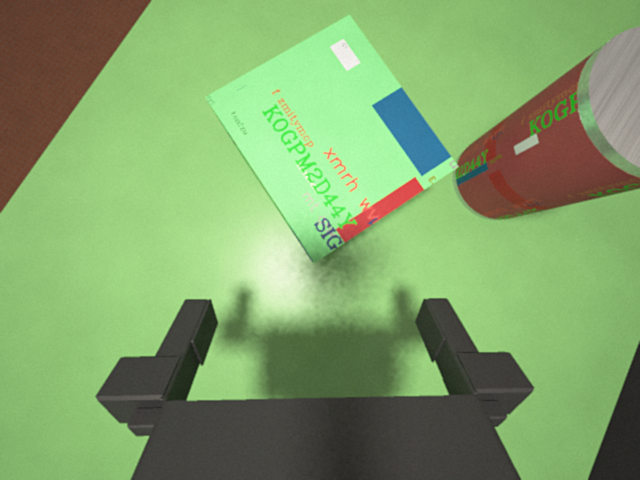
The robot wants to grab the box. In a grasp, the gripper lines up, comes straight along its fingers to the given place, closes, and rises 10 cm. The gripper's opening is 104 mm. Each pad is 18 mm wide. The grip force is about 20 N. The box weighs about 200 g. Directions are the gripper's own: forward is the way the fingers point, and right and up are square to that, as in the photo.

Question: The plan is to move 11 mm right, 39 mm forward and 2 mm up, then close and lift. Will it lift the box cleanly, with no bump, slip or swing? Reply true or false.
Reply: false

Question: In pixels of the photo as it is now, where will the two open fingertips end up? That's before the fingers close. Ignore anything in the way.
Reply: (252, 259) and (415, 260)

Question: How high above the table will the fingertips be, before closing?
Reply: 50 mm

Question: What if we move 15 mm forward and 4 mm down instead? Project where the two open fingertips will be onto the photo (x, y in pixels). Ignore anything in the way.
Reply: (224, 293) and (407, 293)

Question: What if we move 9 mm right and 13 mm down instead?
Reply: (237, 327) and (429, 325)

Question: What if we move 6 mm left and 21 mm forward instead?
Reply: (215, 281) and (395, 281)

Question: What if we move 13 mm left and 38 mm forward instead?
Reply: (211, 263) and (377, 263)
